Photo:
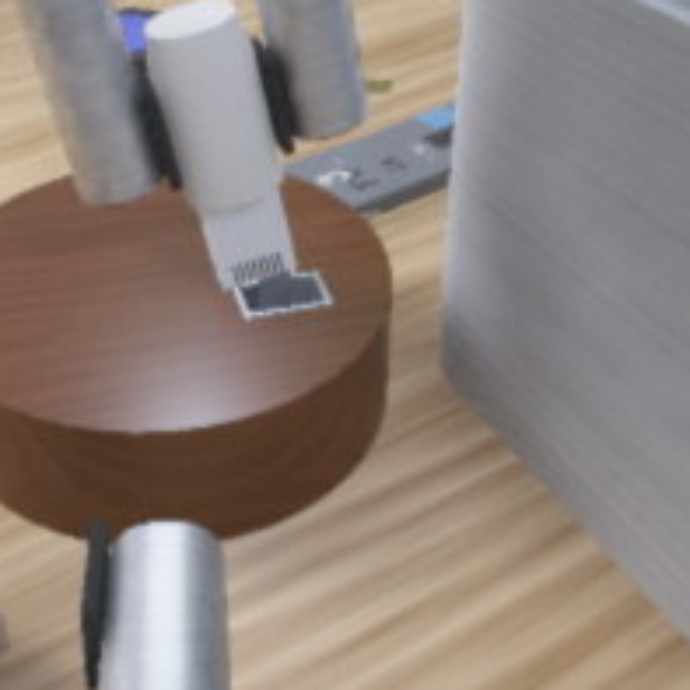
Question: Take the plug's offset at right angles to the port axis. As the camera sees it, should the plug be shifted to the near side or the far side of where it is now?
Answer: the near side

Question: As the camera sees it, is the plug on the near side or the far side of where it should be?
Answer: the far side

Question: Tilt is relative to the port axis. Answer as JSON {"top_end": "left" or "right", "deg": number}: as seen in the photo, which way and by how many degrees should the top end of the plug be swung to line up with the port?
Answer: {"top_end": "right", "deg": 11}

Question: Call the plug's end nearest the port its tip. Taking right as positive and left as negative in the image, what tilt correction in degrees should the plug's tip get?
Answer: -11°

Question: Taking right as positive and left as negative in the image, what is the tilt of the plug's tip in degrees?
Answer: 11°

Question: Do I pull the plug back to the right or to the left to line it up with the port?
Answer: right

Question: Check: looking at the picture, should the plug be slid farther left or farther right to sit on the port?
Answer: Farther right
